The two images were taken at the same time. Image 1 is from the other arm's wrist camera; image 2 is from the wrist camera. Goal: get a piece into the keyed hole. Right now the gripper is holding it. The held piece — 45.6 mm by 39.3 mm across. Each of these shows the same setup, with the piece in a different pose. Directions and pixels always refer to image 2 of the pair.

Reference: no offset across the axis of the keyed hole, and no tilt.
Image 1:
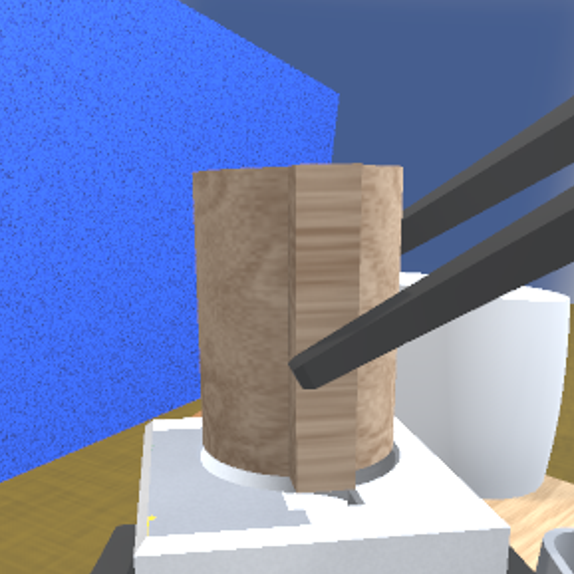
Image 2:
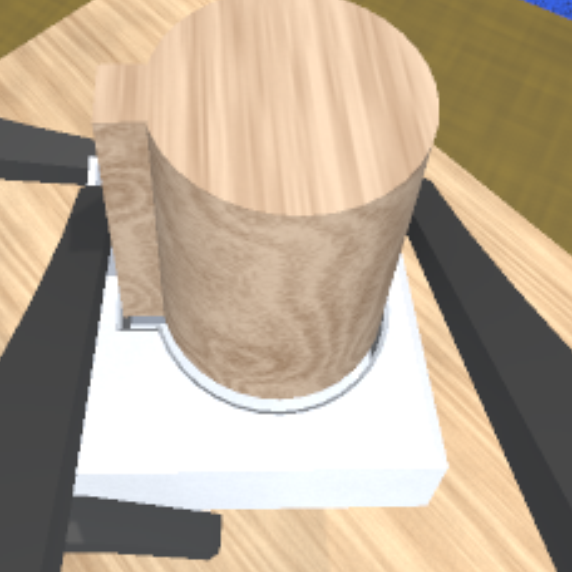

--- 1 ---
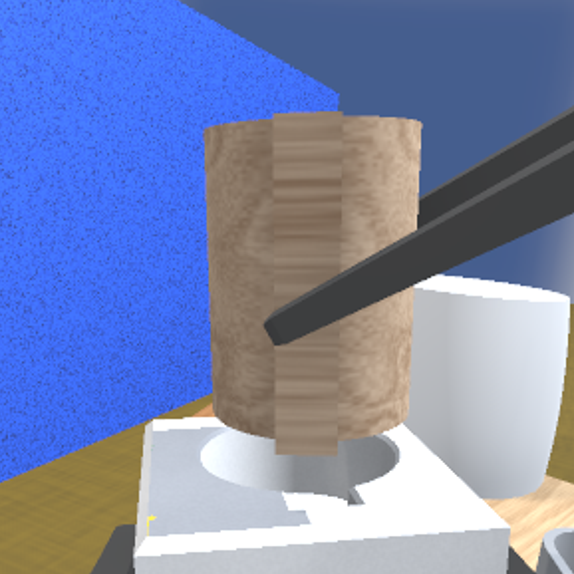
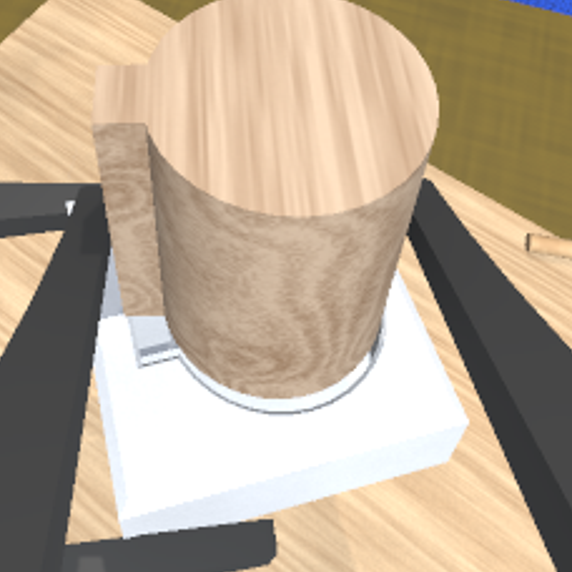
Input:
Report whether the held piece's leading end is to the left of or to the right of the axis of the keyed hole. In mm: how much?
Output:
Left, 0.7 mm
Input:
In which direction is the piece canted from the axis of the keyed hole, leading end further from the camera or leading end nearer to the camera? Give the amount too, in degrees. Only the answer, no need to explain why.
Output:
Further, 0.2 deg
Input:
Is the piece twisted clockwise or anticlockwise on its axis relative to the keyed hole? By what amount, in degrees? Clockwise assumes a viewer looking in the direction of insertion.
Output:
Clockwise, 13.2 deg
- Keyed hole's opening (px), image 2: [273, 298]

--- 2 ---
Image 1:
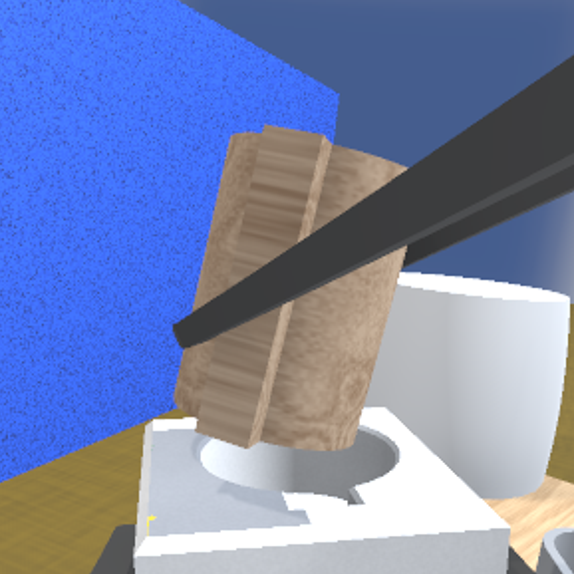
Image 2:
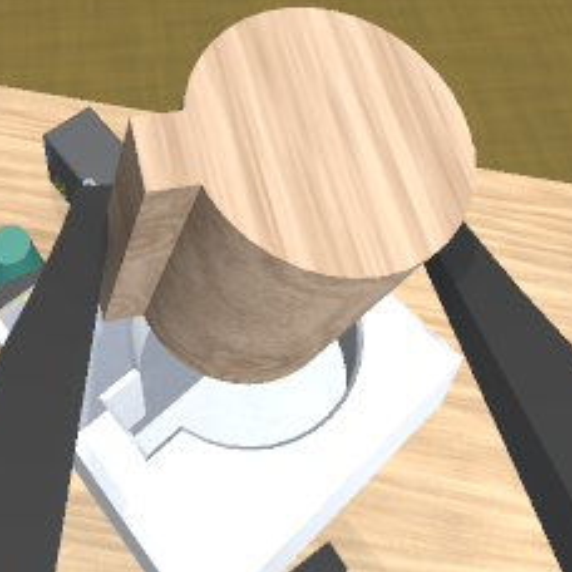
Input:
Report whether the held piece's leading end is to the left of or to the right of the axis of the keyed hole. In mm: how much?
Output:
Left, 1.3 mm
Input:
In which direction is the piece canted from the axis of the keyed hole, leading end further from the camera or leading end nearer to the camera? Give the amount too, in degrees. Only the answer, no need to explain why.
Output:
Further, 8.7 deg
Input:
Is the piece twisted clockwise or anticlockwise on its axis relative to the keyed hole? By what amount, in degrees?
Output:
Clockwise, 26.3 deg
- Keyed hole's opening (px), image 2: [244, 324]
